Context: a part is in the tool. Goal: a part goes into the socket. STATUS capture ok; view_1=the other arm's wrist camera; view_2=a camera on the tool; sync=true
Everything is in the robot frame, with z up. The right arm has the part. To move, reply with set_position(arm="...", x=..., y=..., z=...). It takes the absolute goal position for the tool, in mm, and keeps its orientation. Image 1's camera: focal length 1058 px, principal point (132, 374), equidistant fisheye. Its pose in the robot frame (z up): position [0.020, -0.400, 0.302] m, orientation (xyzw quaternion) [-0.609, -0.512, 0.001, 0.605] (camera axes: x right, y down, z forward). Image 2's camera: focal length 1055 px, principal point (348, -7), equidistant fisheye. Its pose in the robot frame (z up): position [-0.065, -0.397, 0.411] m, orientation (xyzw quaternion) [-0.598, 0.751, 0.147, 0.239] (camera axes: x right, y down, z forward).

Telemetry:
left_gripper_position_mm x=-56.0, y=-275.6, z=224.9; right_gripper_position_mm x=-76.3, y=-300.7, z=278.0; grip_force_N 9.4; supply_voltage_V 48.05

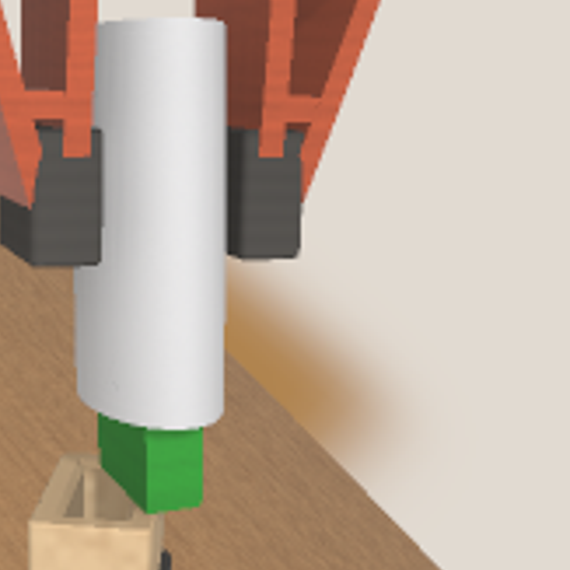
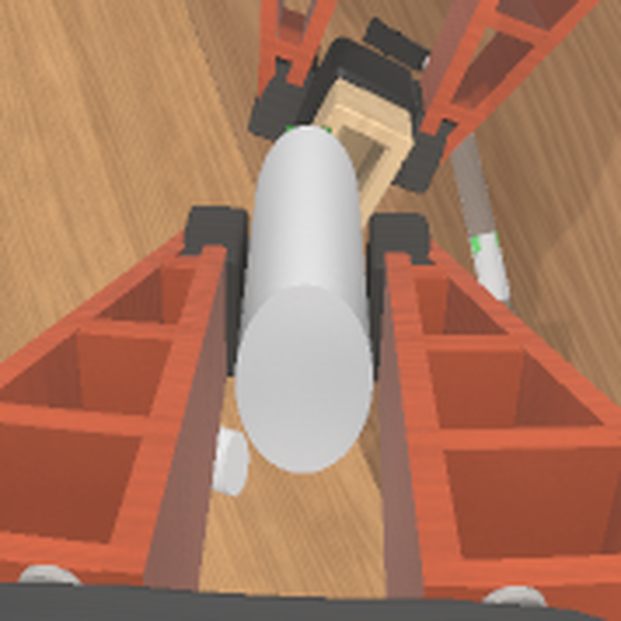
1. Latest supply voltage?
48.05 V
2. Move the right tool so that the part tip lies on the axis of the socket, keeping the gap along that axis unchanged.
set_position(arm="right", x=-79.5, y=-304.7, z=274.2)
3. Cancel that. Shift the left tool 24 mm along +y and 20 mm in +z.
set_position(arm="left", x=-56.0, y=-251.6, z=244.9)
